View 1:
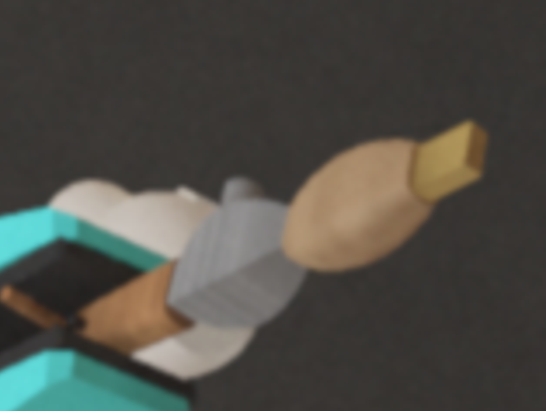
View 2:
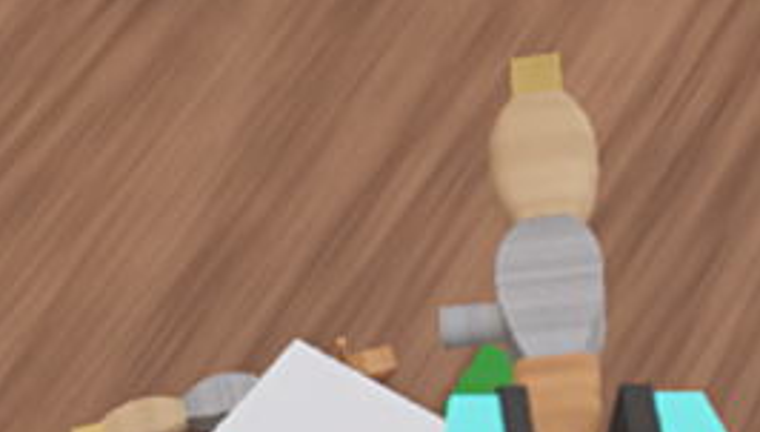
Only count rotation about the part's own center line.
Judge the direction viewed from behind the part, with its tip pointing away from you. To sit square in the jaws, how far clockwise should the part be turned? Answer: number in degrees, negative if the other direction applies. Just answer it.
11
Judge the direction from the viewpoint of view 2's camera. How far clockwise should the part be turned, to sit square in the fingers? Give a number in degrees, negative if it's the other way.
11
